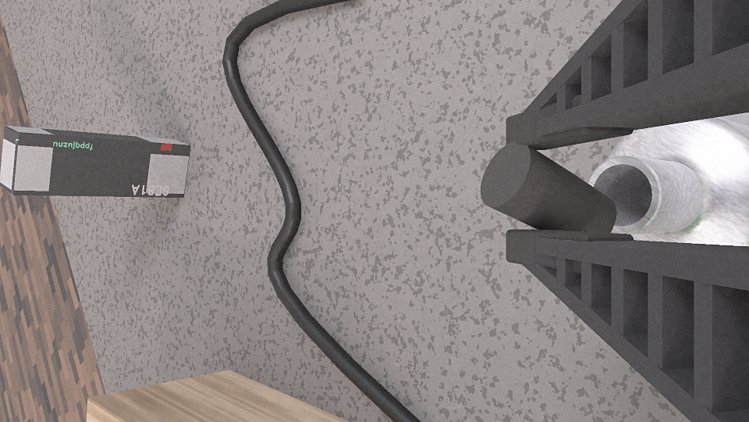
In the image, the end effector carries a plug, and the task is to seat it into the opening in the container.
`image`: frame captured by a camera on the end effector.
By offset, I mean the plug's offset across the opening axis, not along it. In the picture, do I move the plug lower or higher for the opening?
Move it higher in the picture.
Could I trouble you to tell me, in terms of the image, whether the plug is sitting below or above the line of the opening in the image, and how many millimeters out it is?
Below, 5.2 mm
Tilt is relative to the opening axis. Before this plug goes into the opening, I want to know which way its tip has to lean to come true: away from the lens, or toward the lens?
Away from the lens
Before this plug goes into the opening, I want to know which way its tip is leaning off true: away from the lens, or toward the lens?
Toward the lens
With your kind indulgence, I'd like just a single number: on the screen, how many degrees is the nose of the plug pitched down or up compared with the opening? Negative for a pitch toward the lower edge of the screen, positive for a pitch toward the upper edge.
-23°
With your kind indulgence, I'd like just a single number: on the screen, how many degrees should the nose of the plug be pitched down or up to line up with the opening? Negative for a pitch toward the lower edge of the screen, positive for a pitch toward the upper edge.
+23°
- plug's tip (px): [593, 222]
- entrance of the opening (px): [621, 195]
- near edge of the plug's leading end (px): [615, 219]
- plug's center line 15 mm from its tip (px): [534, 190]
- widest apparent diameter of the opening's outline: 62 px
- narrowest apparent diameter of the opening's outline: 59 px
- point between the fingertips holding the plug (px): [526, 189]
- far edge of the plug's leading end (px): [572, 225]
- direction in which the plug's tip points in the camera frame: [0.83, 0.39, 0.41]
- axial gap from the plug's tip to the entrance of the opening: 1.28 cm
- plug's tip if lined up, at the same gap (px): [590, 194]
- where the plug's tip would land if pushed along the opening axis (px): [623, 221]
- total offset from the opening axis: 0.53 cm
